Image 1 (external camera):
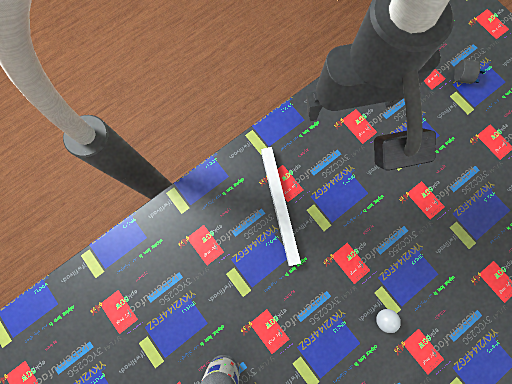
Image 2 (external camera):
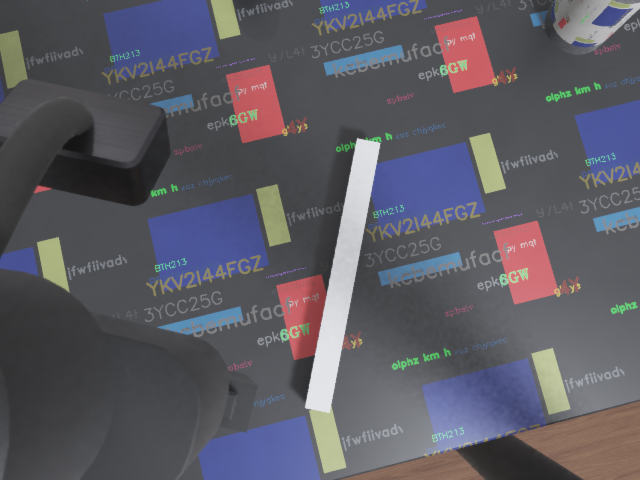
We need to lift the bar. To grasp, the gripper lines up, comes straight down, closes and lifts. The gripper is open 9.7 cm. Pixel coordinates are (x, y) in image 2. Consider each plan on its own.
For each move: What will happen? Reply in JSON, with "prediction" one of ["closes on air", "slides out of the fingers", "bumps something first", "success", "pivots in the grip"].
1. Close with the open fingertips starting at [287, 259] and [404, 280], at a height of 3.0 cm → {"prediction": "closes on air"}
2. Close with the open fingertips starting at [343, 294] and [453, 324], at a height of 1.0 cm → {"prediction": "bumps something first"}
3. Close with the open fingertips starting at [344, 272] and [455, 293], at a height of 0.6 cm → {"prediction": "bumps something first"}
